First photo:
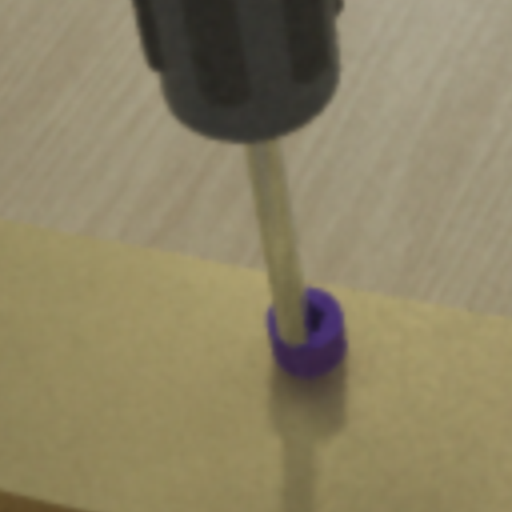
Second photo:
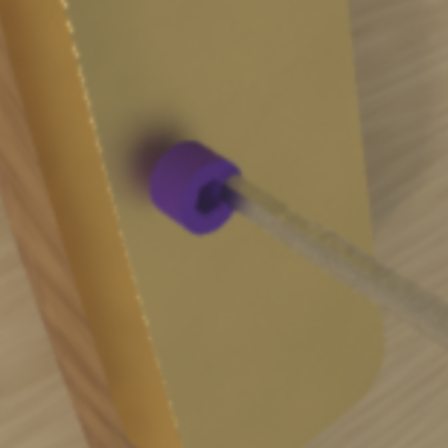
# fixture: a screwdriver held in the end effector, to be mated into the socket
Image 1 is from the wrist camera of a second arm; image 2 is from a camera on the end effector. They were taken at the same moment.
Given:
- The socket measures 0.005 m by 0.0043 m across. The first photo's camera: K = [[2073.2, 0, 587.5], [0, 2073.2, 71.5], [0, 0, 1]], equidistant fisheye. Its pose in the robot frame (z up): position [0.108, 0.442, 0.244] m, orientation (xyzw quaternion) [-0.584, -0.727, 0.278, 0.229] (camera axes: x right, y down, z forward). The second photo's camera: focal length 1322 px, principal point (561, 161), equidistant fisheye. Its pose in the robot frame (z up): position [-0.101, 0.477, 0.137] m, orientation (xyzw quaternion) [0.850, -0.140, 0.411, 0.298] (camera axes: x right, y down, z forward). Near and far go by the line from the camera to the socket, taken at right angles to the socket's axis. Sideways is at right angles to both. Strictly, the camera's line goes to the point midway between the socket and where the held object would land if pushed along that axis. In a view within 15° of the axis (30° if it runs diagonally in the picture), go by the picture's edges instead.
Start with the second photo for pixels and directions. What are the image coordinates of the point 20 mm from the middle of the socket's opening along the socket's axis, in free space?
(324, 270)

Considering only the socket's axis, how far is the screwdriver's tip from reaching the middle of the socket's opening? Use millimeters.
0.2 mm

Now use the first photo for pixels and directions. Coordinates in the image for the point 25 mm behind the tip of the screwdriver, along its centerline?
(274, 211)

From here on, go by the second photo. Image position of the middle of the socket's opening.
(212, 198)

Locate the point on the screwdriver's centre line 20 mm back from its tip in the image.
(342, 260)

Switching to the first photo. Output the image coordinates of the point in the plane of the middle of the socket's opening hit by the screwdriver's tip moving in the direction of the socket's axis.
(296, 334)

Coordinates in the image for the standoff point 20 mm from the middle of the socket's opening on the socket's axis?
(287, 221)

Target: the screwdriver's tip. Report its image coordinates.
(296, 334)

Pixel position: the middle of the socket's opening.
(304, 318)

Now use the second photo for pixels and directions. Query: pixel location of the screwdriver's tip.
(230, 189)

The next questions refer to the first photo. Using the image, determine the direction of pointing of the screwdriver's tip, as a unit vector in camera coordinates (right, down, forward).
[-0.01, 0.67, 0.74]

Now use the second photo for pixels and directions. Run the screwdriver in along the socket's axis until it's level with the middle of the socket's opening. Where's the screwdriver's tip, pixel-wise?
(229, 188)

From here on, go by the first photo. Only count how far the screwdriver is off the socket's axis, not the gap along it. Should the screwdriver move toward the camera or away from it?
away

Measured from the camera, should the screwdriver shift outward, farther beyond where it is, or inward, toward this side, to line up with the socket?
Outward
